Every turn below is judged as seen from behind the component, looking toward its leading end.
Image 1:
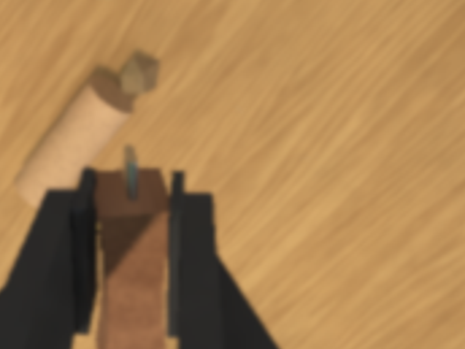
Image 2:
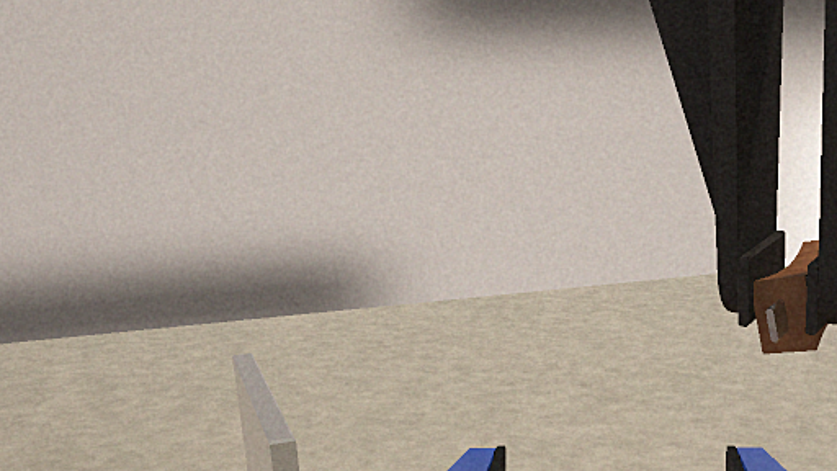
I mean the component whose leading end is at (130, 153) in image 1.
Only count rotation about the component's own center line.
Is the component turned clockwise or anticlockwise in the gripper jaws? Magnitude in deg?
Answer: Clockwise, 12°
